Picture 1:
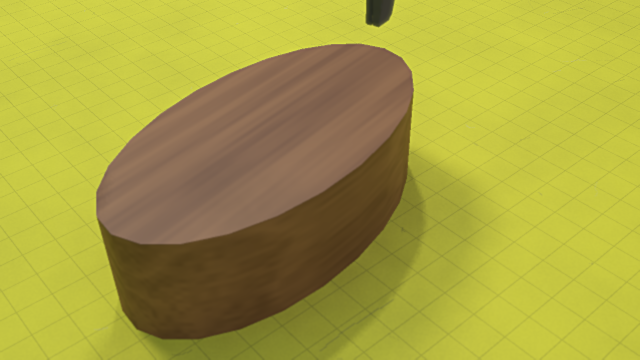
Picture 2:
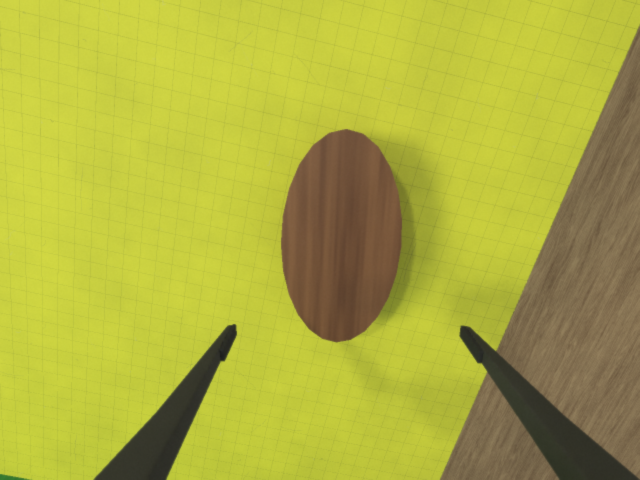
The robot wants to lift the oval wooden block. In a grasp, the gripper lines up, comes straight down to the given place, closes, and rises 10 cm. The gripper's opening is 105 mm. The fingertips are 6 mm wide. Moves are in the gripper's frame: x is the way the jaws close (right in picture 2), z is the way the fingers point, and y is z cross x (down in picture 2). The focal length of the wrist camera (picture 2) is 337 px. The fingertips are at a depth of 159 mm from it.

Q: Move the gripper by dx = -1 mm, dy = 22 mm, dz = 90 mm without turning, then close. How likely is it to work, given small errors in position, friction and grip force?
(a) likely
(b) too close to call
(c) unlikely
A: b
